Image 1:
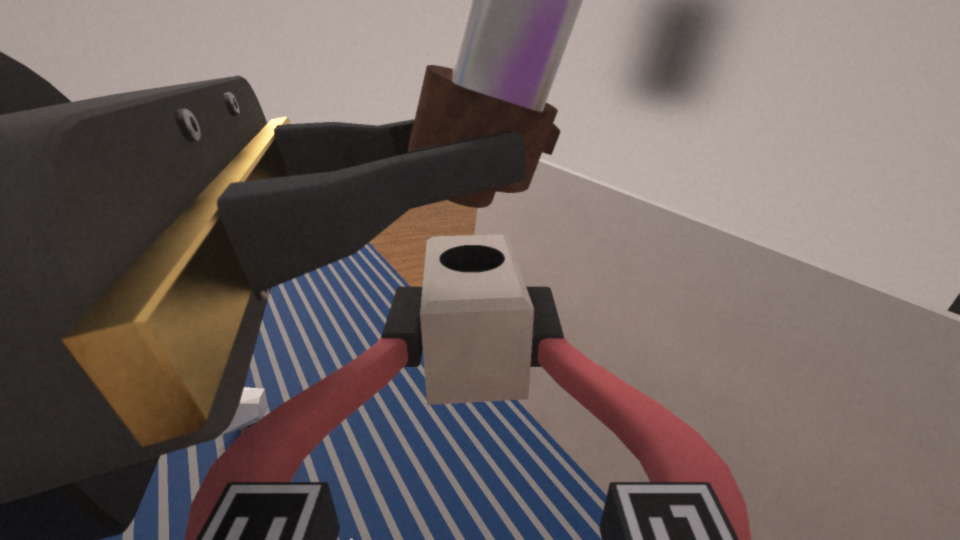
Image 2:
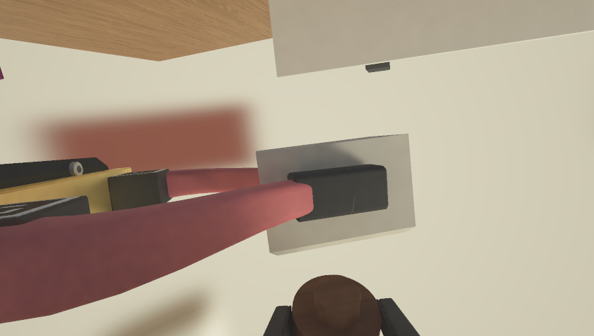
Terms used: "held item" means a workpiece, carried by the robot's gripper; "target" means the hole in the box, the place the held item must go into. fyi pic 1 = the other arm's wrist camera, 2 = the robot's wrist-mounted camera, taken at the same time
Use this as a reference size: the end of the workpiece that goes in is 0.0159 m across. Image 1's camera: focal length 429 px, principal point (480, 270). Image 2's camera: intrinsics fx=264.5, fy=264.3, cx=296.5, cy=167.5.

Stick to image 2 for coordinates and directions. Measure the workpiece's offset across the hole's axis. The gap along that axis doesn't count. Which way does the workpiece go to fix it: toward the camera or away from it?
Away from the camera, 3.8 mm.
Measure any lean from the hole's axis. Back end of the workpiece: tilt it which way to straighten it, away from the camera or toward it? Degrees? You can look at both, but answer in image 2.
Toward the camera, 15.6°
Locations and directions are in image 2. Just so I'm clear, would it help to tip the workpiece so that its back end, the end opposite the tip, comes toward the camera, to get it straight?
Yes
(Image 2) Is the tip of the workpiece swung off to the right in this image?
Yes.
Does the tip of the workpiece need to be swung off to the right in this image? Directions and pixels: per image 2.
No.
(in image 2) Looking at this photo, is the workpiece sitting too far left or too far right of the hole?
It's sitting too far left.
